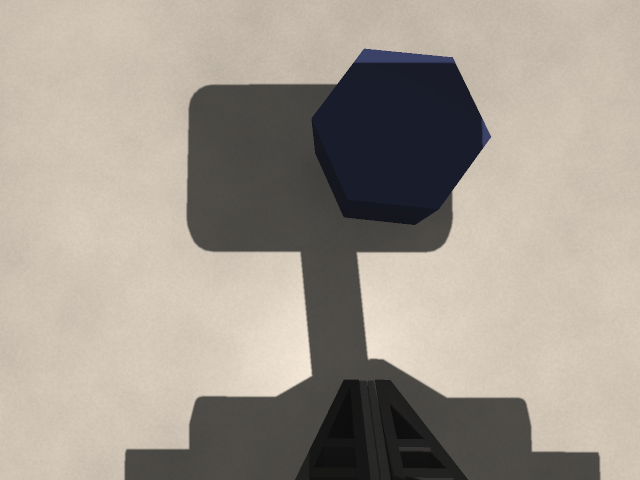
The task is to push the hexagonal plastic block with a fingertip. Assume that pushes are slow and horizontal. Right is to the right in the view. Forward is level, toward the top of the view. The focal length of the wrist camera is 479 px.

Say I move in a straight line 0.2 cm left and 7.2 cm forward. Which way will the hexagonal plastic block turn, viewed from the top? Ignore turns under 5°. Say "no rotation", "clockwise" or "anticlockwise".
clockwise
